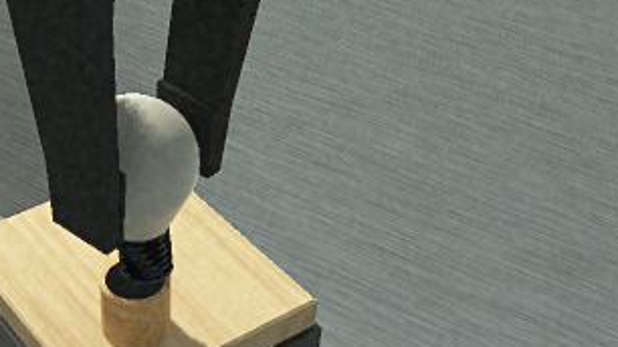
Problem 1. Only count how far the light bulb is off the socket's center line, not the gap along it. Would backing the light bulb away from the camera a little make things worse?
Yes

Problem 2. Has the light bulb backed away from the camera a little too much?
Yes

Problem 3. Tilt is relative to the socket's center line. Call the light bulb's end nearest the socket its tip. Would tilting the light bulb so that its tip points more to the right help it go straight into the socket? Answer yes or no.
no

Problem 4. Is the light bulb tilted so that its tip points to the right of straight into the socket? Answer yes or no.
yes

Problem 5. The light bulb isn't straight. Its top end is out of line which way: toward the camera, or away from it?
away

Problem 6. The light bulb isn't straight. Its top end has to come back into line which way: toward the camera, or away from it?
toward

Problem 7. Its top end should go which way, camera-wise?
Toward the camera.

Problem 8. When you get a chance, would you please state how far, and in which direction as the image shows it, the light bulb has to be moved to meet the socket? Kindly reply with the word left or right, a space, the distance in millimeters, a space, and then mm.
left 3.2 mm

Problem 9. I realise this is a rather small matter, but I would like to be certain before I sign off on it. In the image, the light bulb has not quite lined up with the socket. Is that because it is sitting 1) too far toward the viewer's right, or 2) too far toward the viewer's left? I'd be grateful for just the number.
1
